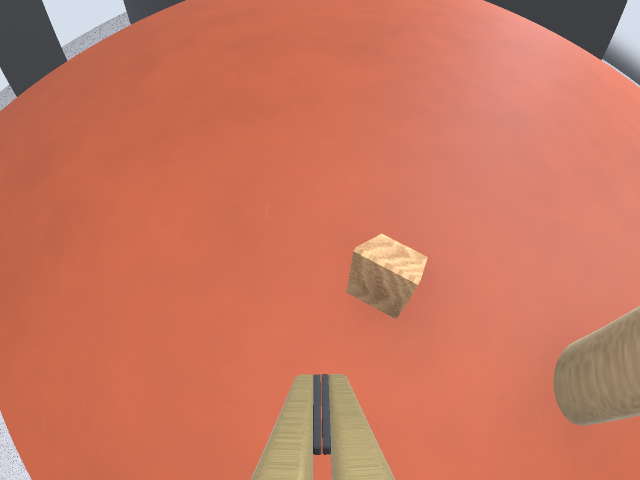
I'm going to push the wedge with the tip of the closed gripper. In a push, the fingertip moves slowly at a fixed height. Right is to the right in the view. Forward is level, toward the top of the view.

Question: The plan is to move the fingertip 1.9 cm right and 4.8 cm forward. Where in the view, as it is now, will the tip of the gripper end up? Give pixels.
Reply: (372, 246)

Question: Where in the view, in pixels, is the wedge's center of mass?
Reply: (388, 271)

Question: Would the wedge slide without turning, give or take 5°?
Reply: No.
